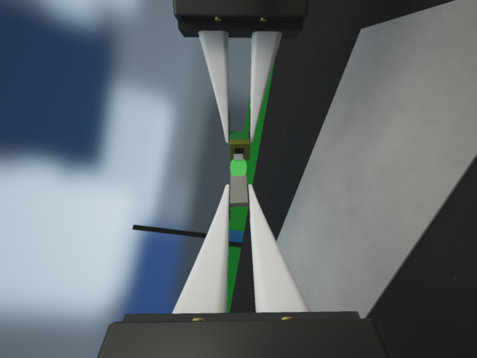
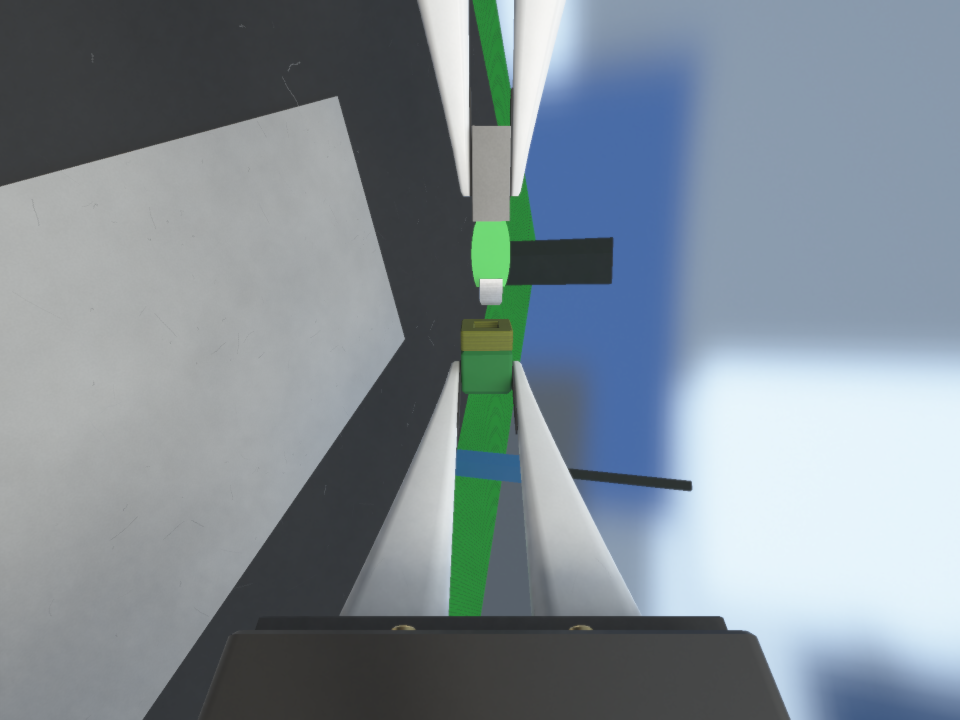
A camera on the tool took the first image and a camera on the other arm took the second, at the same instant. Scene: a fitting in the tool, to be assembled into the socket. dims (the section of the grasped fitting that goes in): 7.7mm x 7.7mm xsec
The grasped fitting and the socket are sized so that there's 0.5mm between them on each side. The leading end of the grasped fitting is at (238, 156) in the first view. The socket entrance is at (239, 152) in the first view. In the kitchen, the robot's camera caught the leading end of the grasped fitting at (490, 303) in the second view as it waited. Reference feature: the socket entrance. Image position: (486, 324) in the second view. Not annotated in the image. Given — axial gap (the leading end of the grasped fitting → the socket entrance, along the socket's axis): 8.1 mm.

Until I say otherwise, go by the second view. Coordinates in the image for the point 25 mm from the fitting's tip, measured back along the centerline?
(490, 229)

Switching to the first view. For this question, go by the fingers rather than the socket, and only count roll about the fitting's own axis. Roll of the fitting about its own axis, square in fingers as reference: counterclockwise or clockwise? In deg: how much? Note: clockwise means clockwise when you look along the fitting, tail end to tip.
Hard to tell from this view: somewhere between 14.0° clockwise and 19.0° counterclockwise. I'd look again from closer, or from another side.

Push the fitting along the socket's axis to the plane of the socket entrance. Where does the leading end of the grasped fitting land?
(238, 151)

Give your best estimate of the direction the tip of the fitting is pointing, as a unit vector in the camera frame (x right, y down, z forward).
[-0.01, -0.65, 0.76]

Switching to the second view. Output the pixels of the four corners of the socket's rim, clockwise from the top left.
(474, 321), (497, 321), (498, 327), (474, 327)

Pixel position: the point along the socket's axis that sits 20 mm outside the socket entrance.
(486, 268)

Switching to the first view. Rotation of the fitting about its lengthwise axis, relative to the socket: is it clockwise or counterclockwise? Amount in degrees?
Unclear from this view: somewhere between 19.0° clockwise and 14.0° counterclockwise. A closer look or another angle would help.

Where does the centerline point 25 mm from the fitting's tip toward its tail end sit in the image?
(238, 175)

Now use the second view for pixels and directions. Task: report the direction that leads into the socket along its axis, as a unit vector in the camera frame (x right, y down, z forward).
[0.00, 0.95, 0.32]

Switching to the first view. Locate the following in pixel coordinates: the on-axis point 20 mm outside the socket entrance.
(240, 166)

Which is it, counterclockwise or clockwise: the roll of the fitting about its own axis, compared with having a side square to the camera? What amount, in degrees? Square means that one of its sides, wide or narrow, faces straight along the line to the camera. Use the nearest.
Hard to tell from this view: somewhere between 11.0° clockwise and 22.0° counterclockwise. I'd look again from closer, or from another side.

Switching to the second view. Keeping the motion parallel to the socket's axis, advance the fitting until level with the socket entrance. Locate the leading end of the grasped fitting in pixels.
(490, 325)
